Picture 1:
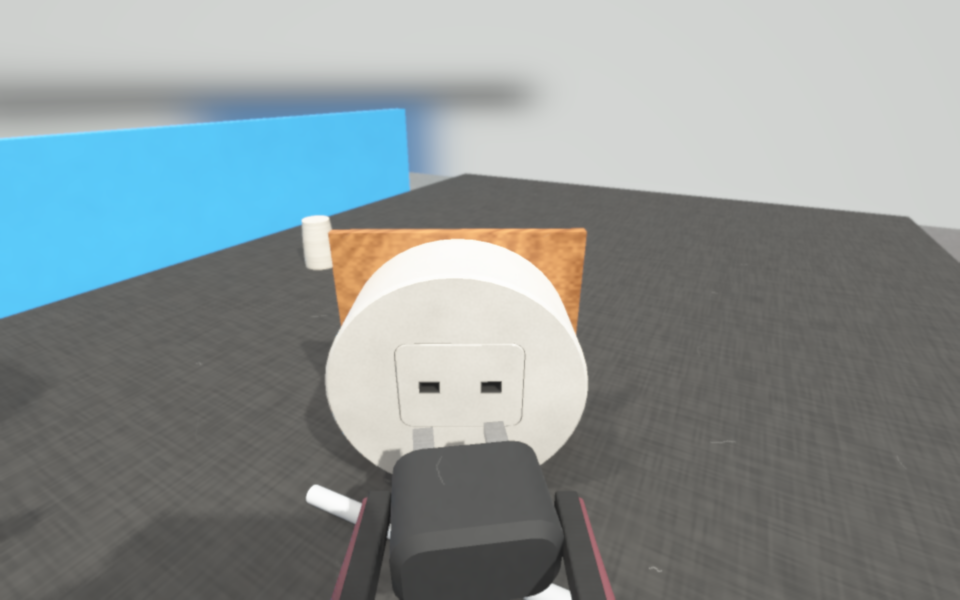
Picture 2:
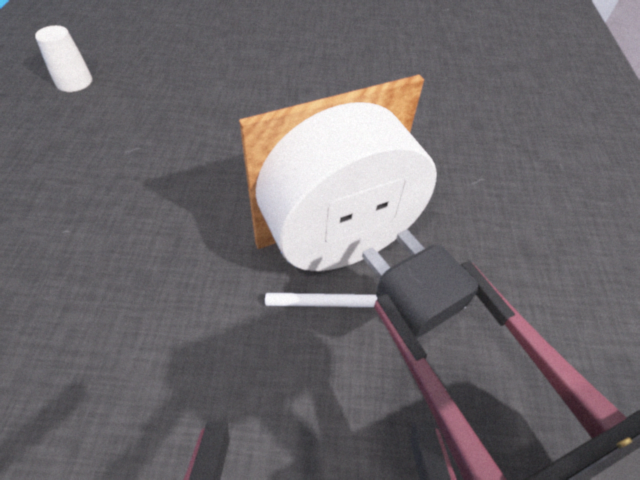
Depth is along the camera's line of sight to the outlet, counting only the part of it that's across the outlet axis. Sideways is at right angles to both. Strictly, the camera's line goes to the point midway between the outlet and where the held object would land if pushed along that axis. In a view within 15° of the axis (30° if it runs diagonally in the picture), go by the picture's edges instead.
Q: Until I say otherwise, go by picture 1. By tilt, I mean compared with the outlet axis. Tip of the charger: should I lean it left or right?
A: Right.
